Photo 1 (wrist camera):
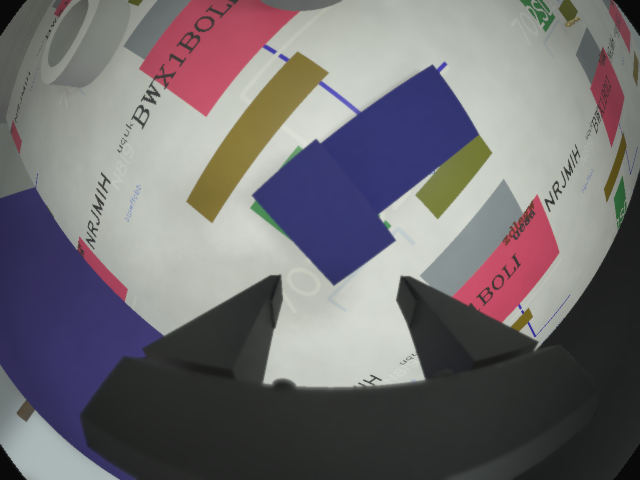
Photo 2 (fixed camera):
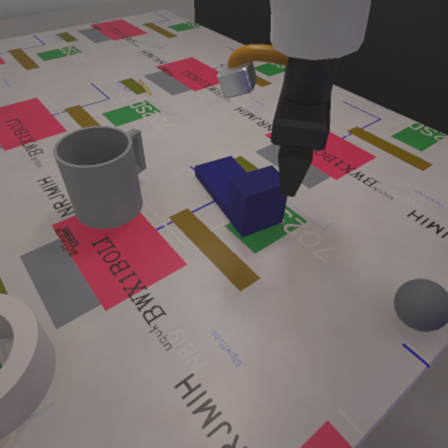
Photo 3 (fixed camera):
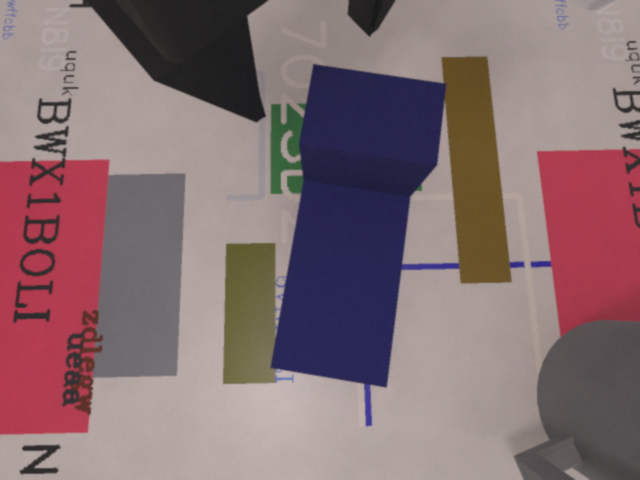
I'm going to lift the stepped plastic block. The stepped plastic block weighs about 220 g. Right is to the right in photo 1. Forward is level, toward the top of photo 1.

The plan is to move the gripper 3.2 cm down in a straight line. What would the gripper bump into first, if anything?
Nothing
